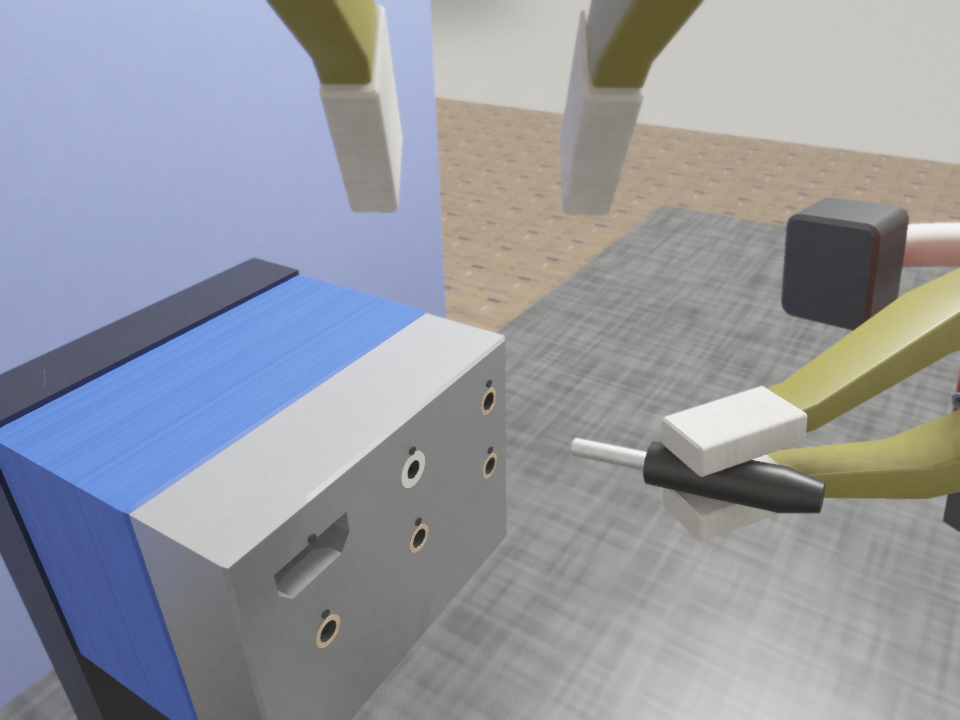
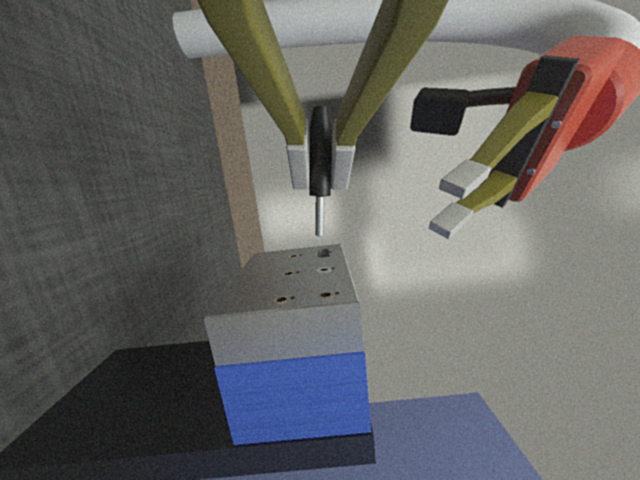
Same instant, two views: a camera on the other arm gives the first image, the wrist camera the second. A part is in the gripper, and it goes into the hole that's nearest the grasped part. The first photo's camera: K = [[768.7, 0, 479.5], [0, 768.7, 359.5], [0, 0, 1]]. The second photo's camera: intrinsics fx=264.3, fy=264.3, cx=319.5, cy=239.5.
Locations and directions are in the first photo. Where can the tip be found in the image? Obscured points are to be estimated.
[572, 446]
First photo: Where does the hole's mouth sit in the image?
[488, 401]
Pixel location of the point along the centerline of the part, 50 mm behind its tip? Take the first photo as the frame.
[812, 495]
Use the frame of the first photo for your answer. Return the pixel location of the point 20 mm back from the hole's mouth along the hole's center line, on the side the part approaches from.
[561, 425]
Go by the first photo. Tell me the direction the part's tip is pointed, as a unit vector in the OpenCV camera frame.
[-0.86, -0.13, 0.50]
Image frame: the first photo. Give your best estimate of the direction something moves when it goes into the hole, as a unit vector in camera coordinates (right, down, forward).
[-0.84, -0.26, 0.47]
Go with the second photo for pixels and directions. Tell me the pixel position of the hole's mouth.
[325, 294]
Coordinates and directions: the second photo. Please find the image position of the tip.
[319, 235]
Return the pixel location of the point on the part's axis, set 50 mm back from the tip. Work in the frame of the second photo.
[320, 112]
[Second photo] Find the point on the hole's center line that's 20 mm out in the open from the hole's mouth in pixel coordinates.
[320, 252]
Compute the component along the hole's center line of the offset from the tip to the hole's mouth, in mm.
26.0 mm
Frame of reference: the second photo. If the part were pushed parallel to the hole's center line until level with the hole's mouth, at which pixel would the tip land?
[325, 289]
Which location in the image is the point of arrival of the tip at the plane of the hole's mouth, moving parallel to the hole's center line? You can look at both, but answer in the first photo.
[475, 412]
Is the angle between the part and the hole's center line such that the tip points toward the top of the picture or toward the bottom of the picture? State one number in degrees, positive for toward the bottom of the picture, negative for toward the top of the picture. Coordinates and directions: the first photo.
7
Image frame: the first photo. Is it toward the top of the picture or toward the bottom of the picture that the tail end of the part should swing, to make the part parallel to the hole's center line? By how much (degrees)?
Down, 7°
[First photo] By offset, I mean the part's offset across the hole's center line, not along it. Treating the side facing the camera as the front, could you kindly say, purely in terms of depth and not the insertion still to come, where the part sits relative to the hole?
In front of it
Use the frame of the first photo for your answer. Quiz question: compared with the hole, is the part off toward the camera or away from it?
Toward it
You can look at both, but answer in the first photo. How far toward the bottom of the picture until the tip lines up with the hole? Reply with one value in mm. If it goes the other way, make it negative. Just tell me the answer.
-3.7
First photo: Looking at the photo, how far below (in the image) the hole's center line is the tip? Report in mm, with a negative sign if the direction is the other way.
3.7
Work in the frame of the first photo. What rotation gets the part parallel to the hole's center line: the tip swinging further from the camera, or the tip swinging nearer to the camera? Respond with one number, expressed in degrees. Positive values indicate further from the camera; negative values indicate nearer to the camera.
-2
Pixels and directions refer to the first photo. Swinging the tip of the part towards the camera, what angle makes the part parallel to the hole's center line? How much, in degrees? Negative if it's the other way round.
2
